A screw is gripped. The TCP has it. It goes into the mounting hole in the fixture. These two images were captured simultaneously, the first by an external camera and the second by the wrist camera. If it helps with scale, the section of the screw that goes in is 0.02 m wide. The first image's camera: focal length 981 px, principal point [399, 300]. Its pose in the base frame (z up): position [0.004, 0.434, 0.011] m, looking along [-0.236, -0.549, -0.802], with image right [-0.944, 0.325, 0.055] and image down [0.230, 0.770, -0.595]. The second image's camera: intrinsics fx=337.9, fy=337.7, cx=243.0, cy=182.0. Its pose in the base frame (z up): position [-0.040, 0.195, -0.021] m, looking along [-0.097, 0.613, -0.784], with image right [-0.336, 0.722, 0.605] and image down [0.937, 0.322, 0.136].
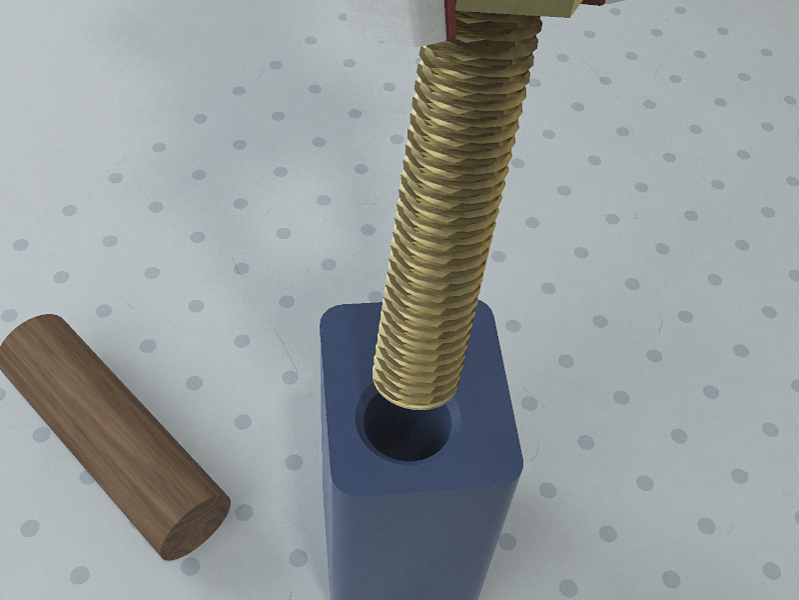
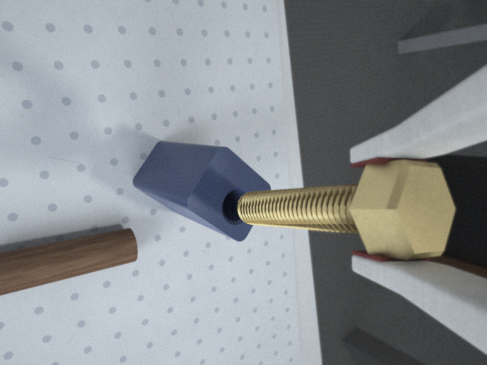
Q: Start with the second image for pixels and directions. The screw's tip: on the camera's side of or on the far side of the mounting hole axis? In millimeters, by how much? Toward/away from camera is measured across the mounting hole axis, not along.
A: camera's side, 1.2 mm

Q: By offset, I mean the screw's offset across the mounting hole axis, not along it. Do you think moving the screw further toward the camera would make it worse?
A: Yes

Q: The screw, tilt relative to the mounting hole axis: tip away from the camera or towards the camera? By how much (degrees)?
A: away, 11 degrees

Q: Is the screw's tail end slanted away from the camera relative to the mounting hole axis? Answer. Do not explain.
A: no

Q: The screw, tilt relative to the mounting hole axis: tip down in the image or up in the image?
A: down
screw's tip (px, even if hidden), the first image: [414, 380]
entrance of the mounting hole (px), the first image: [408, 417]
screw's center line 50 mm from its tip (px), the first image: [450, 195]
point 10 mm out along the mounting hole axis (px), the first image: [411, 395]
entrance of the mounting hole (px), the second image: [238, 205]
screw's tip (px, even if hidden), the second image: [250, 207]
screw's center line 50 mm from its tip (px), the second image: [305, 208]
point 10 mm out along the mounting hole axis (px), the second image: [247, 208]
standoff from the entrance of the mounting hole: 13.9 mm
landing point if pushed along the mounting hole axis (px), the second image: [237, 203]
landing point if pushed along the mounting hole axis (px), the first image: [410, 411]
